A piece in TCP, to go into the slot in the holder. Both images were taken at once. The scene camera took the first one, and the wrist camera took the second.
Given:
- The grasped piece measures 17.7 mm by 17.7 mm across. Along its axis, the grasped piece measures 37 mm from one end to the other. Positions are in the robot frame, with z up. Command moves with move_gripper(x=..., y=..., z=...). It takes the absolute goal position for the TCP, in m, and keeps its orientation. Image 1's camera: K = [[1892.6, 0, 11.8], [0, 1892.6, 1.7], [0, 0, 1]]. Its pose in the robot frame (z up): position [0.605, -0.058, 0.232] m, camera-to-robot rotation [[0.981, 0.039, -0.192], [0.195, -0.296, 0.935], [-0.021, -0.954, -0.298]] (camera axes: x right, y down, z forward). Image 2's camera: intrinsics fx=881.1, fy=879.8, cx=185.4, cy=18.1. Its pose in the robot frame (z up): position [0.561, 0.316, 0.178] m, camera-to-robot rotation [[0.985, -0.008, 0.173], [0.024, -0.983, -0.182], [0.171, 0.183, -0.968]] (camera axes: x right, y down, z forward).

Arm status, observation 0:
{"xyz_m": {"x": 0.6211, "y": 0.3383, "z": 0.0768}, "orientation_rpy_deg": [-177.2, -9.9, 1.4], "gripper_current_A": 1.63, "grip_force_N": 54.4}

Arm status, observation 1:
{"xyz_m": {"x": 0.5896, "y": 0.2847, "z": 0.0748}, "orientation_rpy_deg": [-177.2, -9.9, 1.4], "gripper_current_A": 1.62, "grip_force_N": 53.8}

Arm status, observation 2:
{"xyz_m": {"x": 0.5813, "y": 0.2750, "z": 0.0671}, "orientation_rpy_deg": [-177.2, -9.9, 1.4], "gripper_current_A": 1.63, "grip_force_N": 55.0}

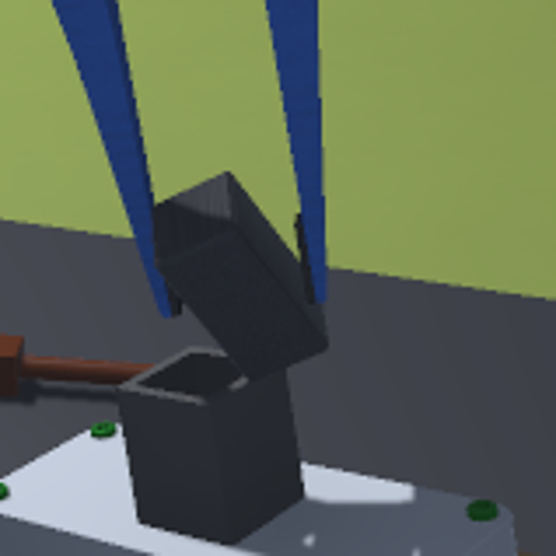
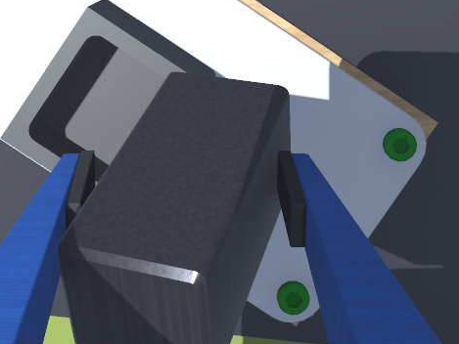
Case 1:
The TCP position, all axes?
{"x": 0.5813, "y": 0.2750, "z": 0.0671}
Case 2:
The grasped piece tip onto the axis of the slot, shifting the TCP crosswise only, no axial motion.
move_gripper(x=0.5635, y=0.2748, z=0.0640)
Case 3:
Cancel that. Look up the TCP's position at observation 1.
{"x": 0.5896, "y": 0.2847, "z": 0.0748}
